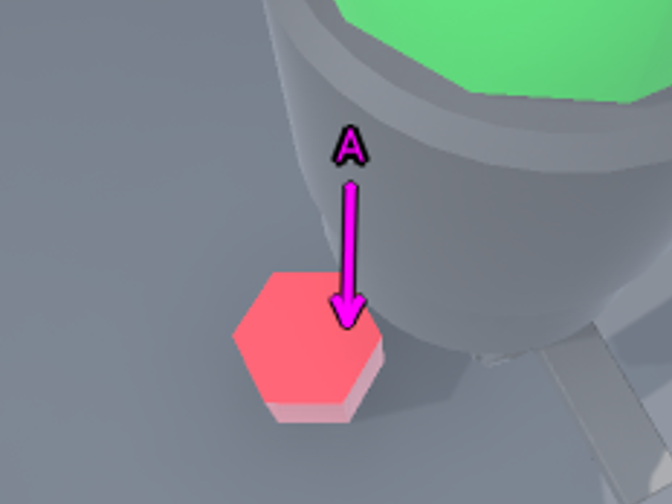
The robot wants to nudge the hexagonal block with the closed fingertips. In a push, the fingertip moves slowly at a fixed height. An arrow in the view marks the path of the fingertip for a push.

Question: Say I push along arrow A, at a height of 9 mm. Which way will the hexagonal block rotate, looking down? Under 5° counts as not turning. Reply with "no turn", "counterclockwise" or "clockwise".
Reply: clockwise
